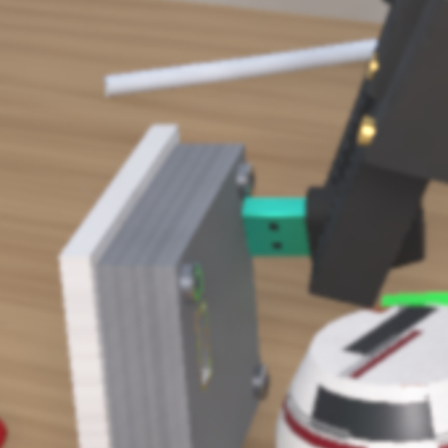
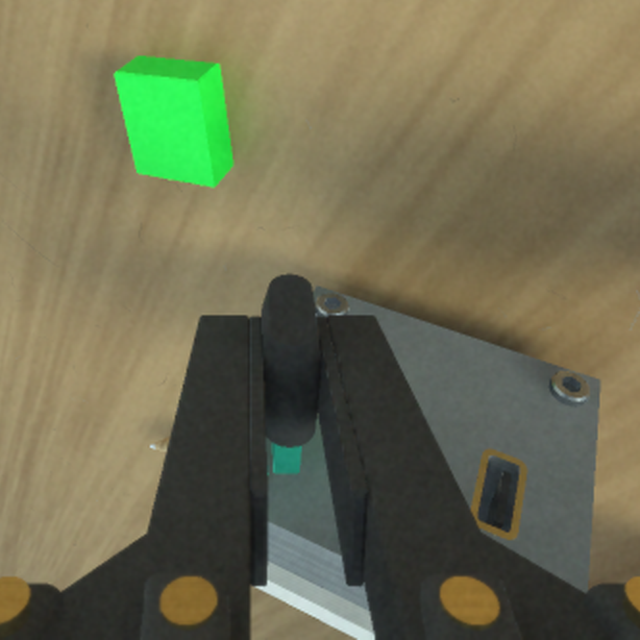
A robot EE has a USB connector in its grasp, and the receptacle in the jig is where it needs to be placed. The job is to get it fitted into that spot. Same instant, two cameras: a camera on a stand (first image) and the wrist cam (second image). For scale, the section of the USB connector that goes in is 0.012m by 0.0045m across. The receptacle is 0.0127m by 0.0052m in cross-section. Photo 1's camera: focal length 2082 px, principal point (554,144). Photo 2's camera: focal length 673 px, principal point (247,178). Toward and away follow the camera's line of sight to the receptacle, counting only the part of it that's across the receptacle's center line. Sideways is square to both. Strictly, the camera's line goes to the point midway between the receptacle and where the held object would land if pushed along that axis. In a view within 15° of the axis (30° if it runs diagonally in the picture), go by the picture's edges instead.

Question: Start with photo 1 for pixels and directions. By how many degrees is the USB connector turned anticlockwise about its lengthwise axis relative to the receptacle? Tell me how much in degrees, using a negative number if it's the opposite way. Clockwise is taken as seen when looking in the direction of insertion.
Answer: +25

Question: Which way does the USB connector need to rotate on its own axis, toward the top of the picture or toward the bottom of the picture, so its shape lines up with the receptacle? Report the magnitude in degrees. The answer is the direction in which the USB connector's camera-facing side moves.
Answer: 25 degrees up

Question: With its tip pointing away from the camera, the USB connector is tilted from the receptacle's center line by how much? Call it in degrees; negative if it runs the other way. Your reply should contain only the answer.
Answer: -1

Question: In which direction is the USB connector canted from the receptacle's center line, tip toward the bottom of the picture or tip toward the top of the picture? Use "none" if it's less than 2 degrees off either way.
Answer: none

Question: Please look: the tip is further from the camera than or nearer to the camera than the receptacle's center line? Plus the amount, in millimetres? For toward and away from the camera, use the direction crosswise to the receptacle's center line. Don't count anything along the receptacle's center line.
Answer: 29 mm further

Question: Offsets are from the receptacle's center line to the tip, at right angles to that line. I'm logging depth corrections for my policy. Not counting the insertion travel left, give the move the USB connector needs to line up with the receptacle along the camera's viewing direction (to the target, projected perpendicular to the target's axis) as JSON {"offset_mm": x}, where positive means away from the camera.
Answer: {"offset_mm": -29}

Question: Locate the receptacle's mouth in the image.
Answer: (203,345)

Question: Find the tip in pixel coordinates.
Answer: (246,226)

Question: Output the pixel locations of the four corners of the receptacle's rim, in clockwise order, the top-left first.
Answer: (203,305), (209,372), (203,385), (197,318)

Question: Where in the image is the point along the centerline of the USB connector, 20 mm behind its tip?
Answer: (353,228)

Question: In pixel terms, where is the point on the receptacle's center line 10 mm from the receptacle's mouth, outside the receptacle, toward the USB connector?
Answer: (260,346)

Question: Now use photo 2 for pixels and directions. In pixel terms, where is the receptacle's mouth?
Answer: (499,491)

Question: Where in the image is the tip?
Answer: (284,442)

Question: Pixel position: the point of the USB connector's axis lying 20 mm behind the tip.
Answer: (288,366)

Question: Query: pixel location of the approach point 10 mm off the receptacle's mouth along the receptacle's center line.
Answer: (513,458)

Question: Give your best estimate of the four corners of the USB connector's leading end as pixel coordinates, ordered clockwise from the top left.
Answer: (270,412), (295,412), (299,474), (273,474)

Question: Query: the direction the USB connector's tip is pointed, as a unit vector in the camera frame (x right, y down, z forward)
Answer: [0.00, 0.82, 0.57]

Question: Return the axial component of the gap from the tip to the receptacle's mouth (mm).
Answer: 1

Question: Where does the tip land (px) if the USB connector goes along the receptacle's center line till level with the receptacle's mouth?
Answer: (284,445)

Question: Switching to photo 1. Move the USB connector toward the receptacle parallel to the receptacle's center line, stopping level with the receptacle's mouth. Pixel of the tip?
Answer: (240,226)
